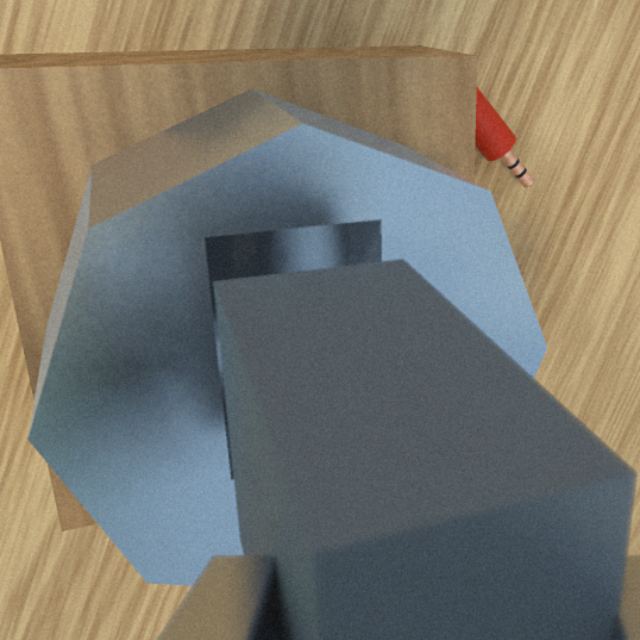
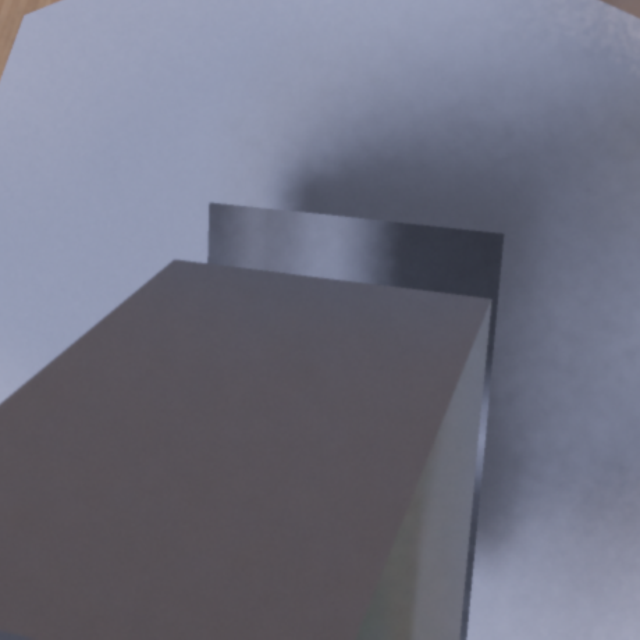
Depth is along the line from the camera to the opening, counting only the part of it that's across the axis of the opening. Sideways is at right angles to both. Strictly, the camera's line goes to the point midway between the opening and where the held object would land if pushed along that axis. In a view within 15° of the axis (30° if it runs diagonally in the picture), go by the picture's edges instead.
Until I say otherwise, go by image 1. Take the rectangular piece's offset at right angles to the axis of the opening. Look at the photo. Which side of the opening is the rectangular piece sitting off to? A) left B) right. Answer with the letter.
A
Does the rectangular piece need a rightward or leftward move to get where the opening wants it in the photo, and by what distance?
Rightward, 2 mm
